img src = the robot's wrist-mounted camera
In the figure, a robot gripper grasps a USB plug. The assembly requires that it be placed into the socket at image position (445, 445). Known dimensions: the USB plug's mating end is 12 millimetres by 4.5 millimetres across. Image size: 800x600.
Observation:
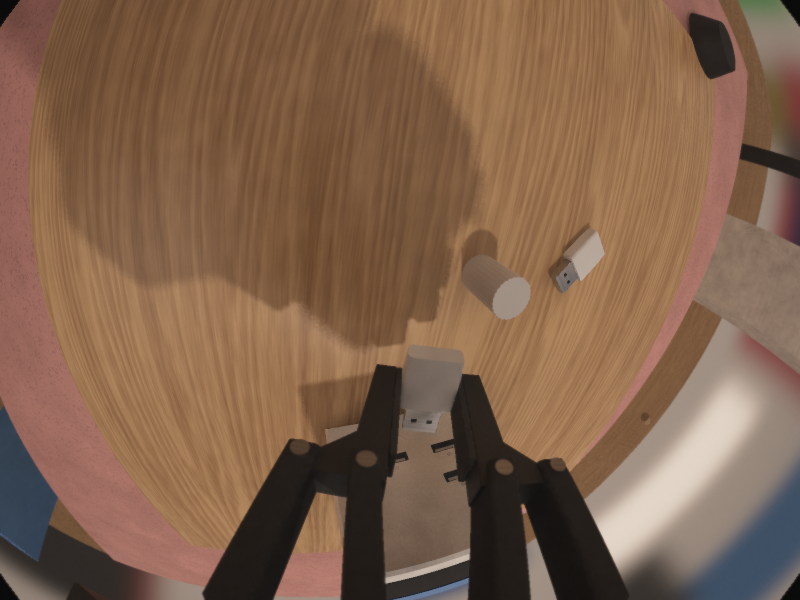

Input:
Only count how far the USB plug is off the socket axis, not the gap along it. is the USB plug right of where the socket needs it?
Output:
no
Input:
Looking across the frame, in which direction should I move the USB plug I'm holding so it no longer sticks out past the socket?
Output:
To the right.
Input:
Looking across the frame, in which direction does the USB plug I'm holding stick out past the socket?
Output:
To the left.
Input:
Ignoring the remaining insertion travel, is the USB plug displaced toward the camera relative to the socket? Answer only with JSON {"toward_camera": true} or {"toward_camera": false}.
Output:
{"toward_camera": true}
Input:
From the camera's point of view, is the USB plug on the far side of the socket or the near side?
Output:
The near side
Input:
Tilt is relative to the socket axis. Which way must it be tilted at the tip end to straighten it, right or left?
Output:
right
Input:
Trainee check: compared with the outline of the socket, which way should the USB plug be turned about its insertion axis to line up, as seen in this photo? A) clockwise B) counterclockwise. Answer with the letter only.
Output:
B
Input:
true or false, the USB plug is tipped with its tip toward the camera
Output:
true
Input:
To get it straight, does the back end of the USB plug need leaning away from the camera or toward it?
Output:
Toward the camera
